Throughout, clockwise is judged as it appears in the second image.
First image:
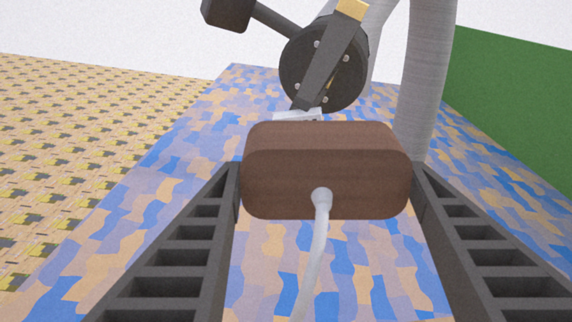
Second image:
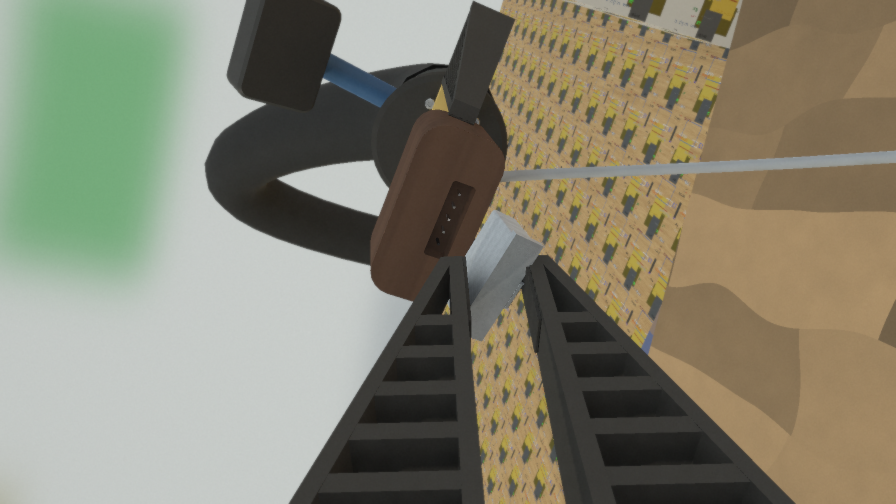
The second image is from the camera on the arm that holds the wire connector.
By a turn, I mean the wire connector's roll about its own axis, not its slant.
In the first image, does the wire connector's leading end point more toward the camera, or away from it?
toward
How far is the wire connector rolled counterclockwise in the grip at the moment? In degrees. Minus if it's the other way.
-31
